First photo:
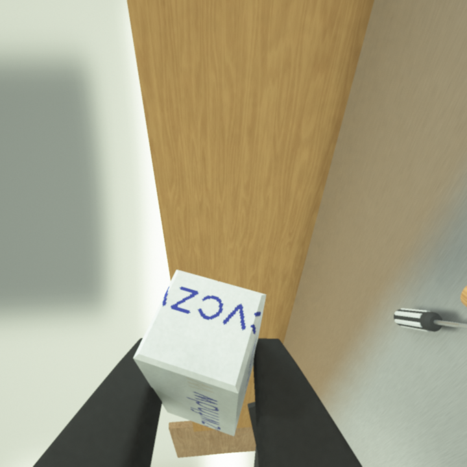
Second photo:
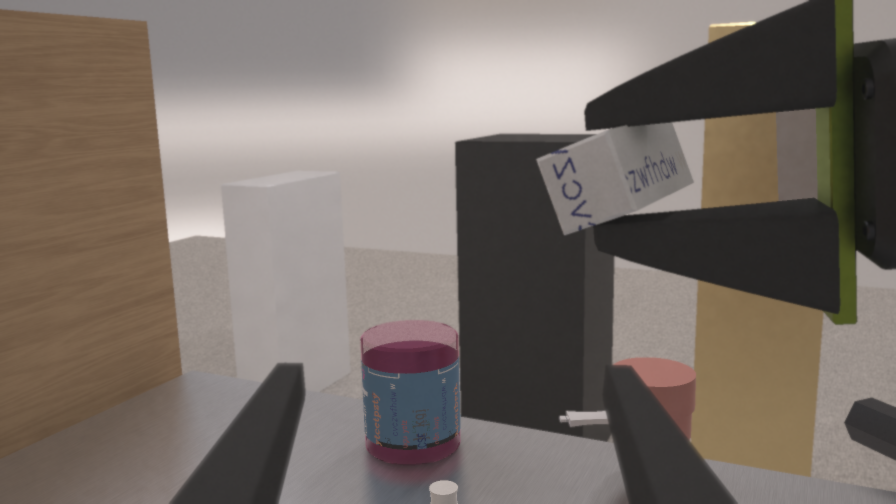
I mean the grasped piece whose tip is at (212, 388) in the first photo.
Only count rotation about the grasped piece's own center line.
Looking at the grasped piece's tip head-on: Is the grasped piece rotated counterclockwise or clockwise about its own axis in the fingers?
Counterclockwise
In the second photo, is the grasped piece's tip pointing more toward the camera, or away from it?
Toward
